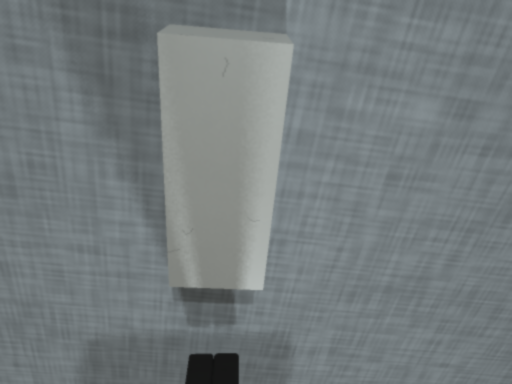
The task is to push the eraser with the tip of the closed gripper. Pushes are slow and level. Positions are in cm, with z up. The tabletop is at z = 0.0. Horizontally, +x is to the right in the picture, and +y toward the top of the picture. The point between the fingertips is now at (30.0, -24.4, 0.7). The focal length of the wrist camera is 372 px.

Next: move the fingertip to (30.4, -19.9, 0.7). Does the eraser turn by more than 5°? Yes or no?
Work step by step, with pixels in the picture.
The push goes from (214, 360) to (218, 242).
In the picture, it goes mostly up.
The center of mass is at (221, 172).
The push's line passes through the center of mass.
Pushing up, through the center of mass, slides it with almost no turn.
Answer: No

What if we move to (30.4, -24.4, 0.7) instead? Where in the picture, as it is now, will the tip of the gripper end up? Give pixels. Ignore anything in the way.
(227, 359)

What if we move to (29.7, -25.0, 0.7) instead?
(205, 374)

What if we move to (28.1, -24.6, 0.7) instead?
(151, 367)
